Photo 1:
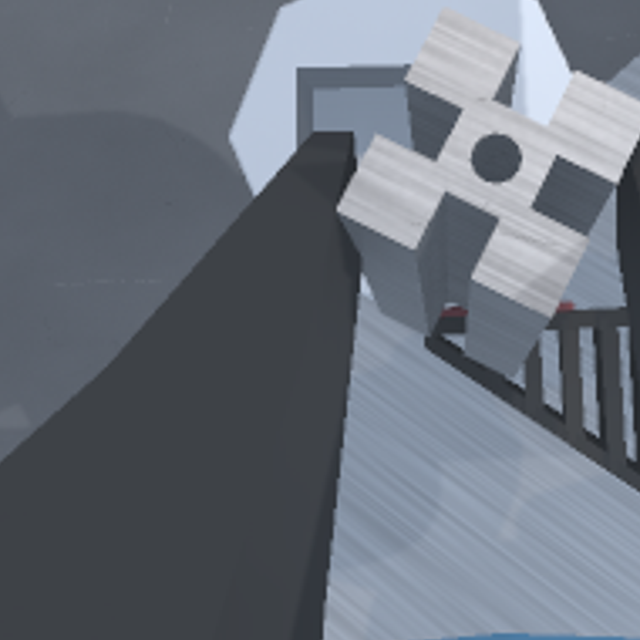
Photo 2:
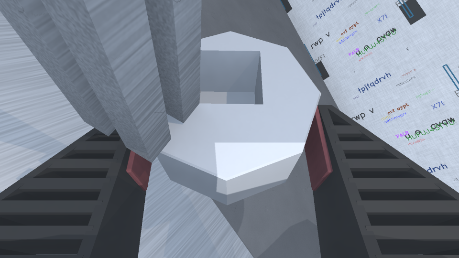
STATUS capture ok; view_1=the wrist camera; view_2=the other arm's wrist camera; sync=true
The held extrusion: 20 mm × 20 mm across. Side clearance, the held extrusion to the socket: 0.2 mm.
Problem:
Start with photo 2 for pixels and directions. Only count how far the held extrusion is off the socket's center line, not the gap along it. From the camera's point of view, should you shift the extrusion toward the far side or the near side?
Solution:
The far side
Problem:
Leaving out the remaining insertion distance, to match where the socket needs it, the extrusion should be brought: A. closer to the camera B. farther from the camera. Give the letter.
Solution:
B
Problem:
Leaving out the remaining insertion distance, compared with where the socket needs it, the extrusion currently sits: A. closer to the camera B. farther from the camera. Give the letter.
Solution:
A
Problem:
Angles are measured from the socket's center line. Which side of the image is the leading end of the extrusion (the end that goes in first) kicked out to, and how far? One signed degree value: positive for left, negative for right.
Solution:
6°
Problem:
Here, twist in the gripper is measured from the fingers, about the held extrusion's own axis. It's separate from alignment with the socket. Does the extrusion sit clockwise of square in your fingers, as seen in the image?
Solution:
Yes
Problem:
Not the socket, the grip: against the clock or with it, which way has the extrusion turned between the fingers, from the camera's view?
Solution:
with
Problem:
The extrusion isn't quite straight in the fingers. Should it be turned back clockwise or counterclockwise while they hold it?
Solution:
It should be turned back counterclockwise, 28 degrees.
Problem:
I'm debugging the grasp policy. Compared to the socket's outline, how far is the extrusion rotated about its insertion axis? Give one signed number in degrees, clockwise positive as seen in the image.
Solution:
28°
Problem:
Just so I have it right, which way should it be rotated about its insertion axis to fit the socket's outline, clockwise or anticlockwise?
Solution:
Anticlockwise
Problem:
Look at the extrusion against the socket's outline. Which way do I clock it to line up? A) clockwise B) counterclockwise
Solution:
B
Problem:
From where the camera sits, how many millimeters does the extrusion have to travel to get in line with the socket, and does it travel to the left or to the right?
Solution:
23 mm, to the right
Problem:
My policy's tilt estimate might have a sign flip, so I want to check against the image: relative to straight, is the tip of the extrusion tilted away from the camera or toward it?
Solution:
The tip is tilted away from the camera.
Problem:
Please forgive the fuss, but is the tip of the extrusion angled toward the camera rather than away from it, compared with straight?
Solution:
No
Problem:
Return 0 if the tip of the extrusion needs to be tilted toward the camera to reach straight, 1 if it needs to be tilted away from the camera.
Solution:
0
